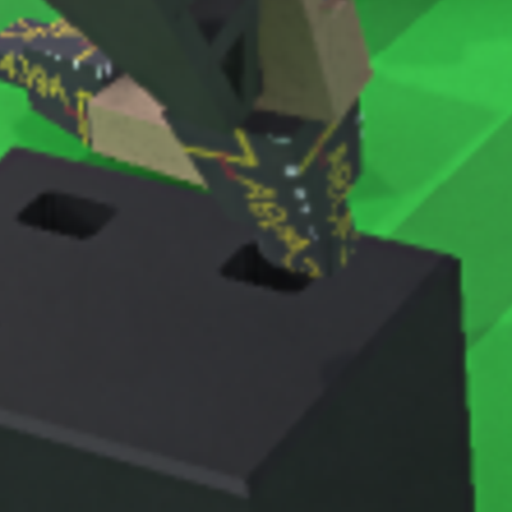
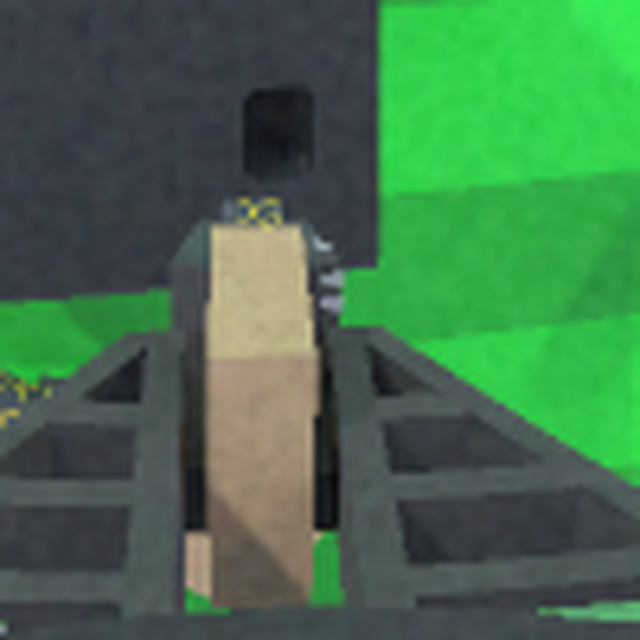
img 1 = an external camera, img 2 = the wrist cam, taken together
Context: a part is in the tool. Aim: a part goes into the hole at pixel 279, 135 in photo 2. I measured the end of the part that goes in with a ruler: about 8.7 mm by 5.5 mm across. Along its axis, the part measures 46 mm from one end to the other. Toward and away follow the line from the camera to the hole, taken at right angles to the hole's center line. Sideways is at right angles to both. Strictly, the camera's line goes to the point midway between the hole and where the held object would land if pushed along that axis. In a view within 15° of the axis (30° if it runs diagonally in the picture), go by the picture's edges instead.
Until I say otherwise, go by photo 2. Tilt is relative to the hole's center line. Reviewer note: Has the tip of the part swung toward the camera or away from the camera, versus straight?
The tip has swung 8° away from the camera.
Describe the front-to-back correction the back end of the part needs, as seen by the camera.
Leaning away from the camera
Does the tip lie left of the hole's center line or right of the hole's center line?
Left
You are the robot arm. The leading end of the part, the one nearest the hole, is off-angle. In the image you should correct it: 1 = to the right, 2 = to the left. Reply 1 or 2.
2
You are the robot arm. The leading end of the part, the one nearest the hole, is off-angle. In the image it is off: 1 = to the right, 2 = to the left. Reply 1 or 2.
1
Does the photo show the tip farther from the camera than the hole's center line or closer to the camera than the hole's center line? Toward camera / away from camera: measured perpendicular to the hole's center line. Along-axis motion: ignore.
Farther
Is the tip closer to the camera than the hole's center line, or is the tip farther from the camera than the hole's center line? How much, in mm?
4.8 mm farther
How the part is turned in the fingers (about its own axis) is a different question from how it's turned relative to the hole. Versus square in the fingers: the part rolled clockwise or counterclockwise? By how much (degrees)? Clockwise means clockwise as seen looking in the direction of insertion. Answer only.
1° clockwise
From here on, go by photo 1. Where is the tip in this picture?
(312, 254)
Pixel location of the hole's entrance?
(272, 267)
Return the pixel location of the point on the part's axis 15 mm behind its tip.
(278, 139)
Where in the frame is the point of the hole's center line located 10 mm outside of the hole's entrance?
(264, 182)
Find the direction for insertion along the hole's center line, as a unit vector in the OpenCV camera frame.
[0.04, 0.92, 0.40]
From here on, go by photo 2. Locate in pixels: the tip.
(250, 238)
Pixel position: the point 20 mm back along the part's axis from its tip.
(254, 331)
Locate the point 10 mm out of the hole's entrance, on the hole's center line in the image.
(306, 175)
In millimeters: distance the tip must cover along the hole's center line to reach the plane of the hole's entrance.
6.2 mm
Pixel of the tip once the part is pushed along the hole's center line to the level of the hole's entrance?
(235, 211)
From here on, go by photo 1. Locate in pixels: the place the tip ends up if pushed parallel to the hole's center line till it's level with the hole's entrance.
(316, 307)
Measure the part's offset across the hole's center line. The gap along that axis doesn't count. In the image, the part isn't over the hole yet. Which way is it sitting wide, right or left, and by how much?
Right, 4.0 mm
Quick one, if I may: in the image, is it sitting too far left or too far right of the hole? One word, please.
right
